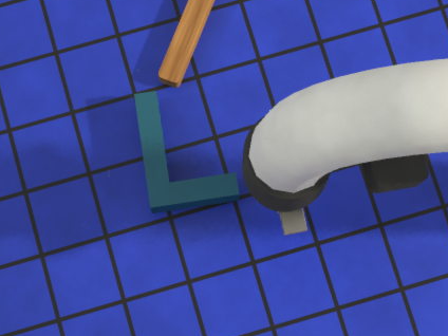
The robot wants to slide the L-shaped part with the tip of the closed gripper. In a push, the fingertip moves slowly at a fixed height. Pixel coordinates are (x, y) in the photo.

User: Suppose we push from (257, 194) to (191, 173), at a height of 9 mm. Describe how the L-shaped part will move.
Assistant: It slides along with almost no turn.
